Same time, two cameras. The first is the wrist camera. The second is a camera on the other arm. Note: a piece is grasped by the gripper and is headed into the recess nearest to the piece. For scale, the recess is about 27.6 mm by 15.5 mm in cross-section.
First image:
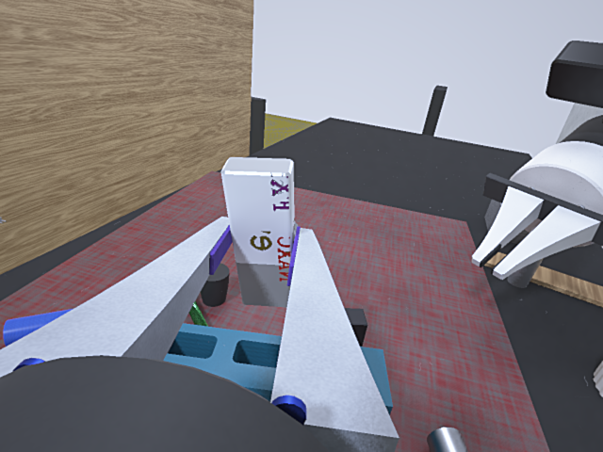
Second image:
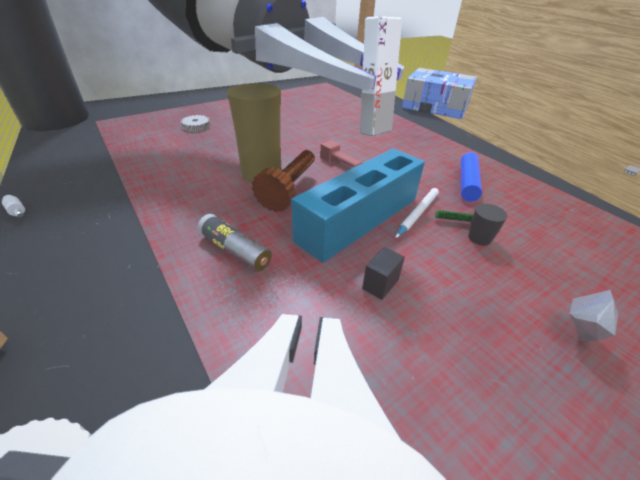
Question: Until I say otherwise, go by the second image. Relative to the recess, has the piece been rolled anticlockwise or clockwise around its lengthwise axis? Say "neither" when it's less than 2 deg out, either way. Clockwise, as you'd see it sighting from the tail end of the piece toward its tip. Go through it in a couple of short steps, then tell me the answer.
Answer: Across its tip, its midline runs from (370, 131) to (382, 133)
Matched to the recess, that would run from (370, 131) to (382, 133)
So it's rolled about 0°
=> neither

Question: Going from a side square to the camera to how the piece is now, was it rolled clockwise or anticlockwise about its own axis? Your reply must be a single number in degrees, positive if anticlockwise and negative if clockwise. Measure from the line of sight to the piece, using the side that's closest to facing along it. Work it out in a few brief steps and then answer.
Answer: Across its tip, its midline runs from (370, 131) to (382, 133)
Square to the camera, that would run from (368, 132) to (383, 132)
So it's rolled about 36° clockwise
=> -36

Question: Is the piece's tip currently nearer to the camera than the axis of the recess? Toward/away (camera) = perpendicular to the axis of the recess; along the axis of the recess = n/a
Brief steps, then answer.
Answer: The second image: tip at (376, 132), recess at (371, 178)
The first image: tip at (269, 297), recess at (260, 353)
Let g be the gap along the axis, d the offset away from the second image's camera, and s the offset to the right in the second image
s ≈ -1.4 mm
In the second image it looks 32.9 mm out along the axis: 0.87 g + 0.49 d = 32.9
In the first image it looks 2.7 mm across the axis (right is positive): -0.89 d - 0.46 s = 2.7
Solving: g = 39.1 mm, d = -2.3 mm
=> Yes

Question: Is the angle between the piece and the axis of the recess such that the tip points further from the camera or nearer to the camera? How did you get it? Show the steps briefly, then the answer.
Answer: If it were straight, the piece would be seen about 68° from end-on
It's seen about 77° from end-on
Its tail end leans 77 - 68 = 9° further from the camera, so its tip points nearer to the camera
=> Nearer
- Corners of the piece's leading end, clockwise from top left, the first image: (248, 287), (294, 290), (292, 307), (243, 304)
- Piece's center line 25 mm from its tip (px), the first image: (266, 258)
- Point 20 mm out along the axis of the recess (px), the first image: (262, 326)
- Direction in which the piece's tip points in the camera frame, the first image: [0.00, 0.80, 0.60]
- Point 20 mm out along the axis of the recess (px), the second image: (374, 155)
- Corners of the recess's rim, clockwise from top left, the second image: (352, 180), (374, 168), (389, 175), (367, 187)
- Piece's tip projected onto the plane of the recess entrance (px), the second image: (369, 179)
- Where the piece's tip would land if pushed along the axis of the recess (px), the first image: (265, 354)
